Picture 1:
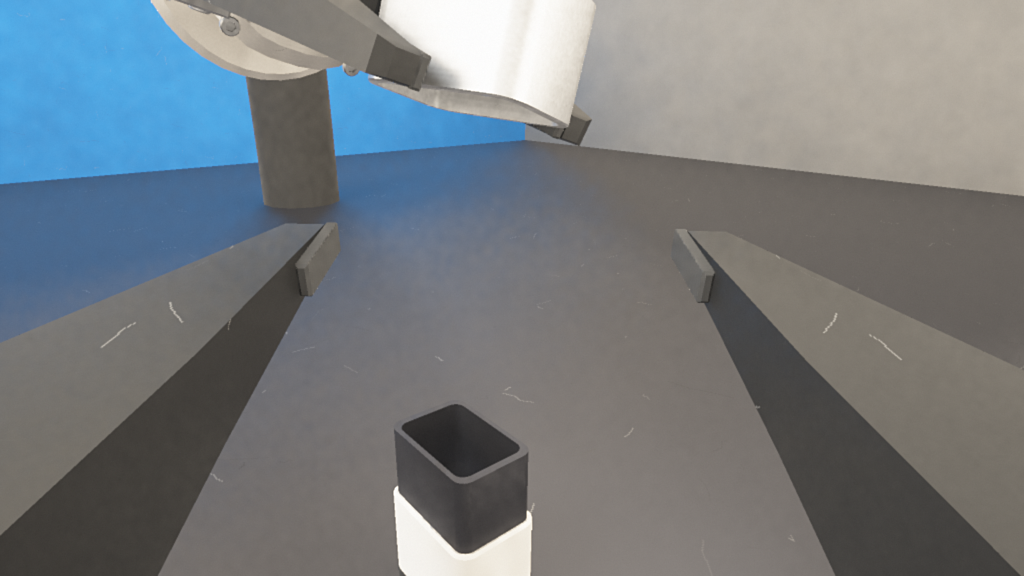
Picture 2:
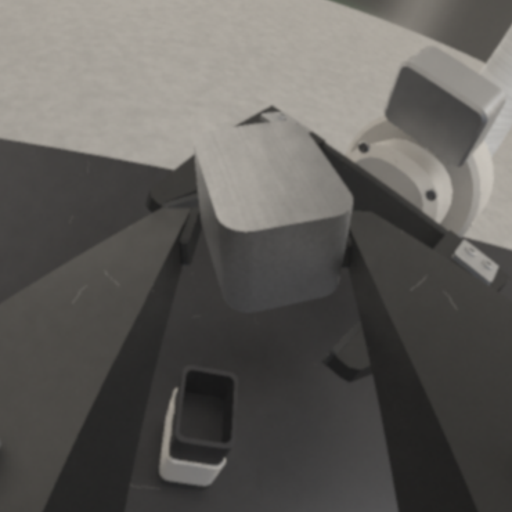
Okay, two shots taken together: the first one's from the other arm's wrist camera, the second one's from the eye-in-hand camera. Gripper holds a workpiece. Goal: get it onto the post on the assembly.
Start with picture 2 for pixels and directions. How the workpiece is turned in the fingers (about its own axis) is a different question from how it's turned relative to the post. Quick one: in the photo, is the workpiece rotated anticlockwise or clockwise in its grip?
It's rotated anticlockwise in its grip.
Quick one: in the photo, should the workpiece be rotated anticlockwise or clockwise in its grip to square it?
It should be rotated clockwise in its grip.
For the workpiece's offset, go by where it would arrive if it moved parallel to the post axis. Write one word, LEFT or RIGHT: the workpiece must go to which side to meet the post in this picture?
RIGHT
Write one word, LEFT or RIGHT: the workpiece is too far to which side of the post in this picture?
LEFT
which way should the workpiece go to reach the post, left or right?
right
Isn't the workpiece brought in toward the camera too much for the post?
No
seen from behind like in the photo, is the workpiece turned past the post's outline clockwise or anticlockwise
anticlockwise
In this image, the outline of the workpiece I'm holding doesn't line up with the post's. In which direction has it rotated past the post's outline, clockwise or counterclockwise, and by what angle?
Counterclockwise, 17°.
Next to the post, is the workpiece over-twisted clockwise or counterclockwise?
counterclockwise
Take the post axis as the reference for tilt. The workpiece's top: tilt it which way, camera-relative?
Away from the camera.
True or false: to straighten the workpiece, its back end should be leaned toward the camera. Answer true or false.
false
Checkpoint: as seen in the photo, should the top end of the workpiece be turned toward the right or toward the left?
right
